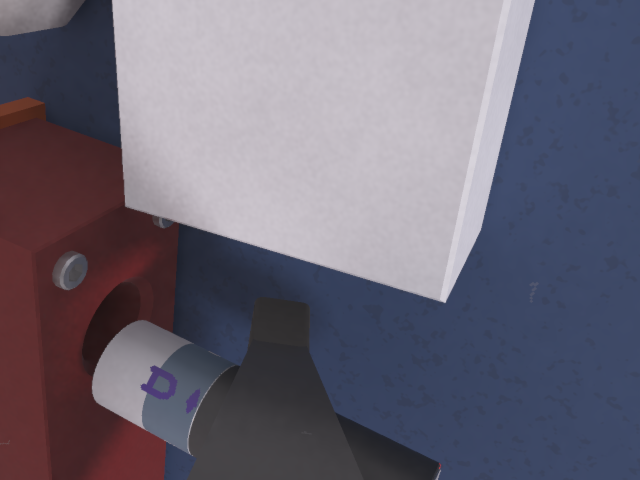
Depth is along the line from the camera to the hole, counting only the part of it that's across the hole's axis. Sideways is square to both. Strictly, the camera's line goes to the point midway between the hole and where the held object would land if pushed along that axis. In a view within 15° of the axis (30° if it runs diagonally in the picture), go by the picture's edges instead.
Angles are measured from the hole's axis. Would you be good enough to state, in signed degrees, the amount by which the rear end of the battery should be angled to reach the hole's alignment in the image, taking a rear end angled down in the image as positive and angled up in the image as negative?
-2°
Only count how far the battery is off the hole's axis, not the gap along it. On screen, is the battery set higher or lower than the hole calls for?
lower
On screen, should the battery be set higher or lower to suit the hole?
higher
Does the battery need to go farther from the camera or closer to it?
Farther from the camera, by 3.7 mm.
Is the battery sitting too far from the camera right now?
No
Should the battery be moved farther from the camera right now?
Yes
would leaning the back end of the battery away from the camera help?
yes
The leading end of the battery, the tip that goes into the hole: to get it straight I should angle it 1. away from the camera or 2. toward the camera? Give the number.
2
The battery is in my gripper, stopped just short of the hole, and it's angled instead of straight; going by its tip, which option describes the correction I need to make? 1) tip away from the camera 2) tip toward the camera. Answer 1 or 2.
2
